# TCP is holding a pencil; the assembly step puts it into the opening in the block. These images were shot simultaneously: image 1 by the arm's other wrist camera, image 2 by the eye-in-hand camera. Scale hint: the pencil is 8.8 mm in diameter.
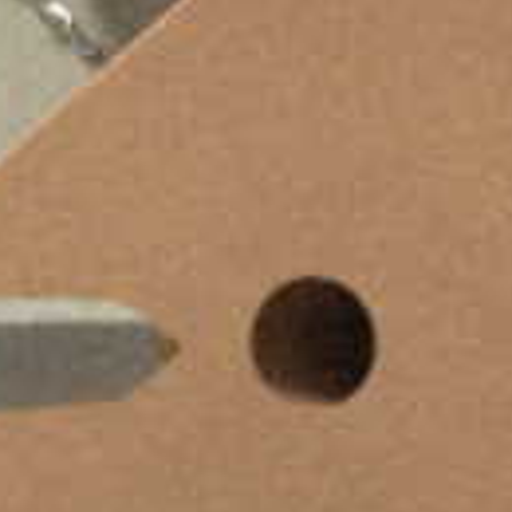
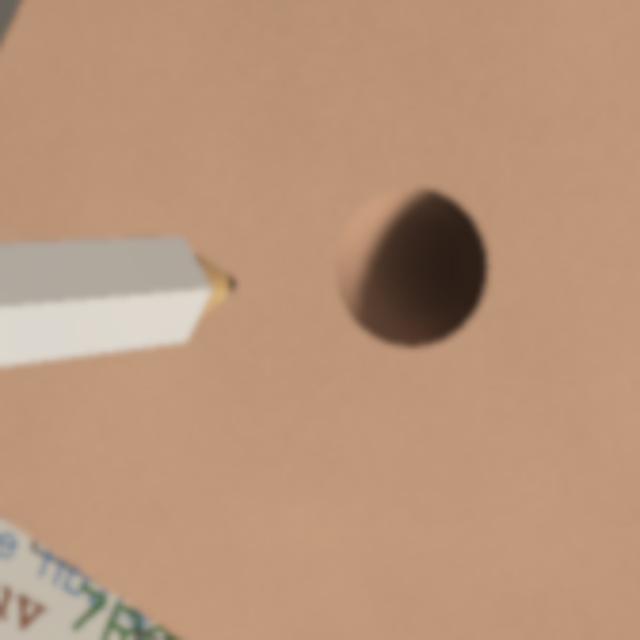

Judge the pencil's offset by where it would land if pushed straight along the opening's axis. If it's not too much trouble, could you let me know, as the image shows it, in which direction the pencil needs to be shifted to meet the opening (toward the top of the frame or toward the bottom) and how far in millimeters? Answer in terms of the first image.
Toward the bottom of the frame, 1 mm
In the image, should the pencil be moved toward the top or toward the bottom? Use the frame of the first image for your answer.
Bottom
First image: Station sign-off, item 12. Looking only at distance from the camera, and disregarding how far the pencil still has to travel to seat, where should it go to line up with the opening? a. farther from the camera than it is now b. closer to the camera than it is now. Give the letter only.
a
